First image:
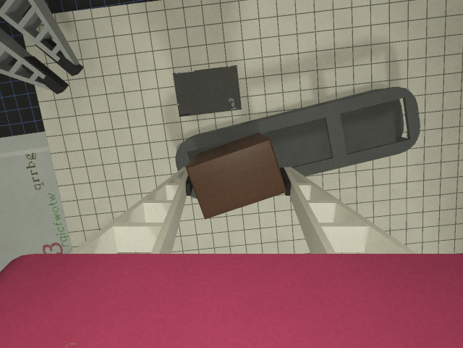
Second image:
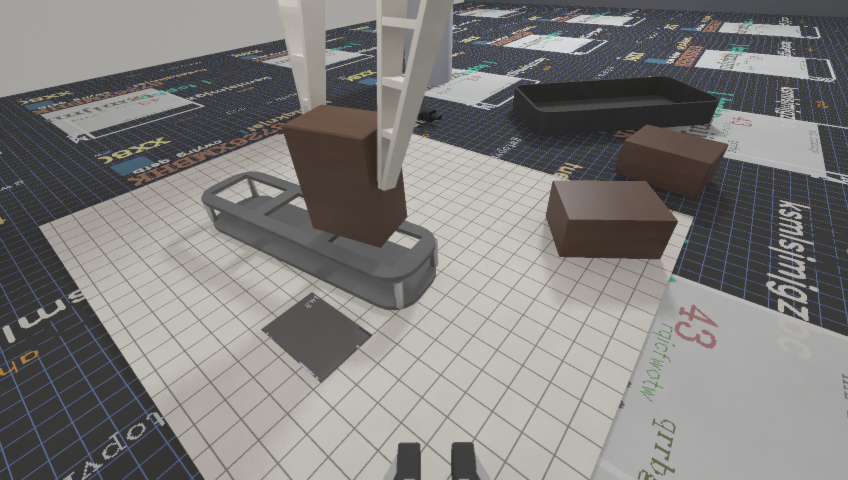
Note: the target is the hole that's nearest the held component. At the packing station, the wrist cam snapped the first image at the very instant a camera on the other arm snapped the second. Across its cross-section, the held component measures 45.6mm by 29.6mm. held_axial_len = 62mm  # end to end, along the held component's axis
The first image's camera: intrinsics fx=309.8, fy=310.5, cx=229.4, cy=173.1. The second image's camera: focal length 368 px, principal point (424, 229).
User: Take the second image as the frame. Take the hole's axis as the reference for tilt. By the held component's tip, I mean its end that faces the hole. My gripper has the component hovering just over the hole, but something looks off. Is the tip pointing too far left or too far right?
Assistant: Too far right.
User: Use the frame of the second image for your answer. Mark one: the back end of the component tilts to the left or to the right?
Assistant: left
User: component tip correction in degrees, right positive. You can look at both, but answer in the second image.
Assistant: -2
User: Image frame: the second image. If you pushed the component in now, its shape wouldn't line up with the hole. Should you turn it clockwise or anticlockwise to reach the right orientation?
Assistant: Turn it clockwise.
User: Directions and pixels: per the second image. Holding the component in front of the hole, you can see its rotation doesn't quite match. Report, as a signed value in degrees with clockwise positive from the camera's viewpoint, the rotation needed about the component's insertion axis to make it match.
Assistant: +5 degrees
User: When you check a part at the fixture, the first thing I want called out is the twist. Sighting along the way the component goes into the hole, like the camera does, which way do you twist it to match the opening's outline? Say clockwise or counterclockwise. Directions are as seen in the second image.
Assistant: clockwise
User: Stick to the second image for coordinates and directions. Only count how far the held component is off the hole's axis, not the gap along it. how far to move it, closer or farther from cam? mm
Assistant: closer, 5.9 mm
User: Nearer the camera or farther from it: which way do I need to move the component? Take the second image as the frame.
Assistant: Nearer the camera.
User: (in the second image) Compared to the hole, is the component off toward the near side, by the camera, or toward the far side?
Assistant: Toward the far side, 5.9 mm.
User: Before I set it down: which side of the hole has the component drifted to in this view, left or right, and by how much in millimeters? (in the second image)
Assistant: Left, 6.7 millimeters
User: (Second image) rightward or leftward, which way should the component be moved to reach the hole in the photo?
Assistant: rightward
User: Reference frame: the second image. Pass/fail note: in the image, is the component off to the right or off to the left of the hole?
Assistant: Off to the left
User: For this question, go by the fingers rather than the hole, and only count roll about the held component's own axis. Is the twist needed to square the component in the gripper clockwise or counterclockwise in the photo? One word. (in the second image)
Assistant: clockwise
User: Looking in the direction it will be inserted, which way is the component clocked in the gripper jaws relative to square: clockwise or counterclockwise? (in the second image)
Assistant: Counterclockwise
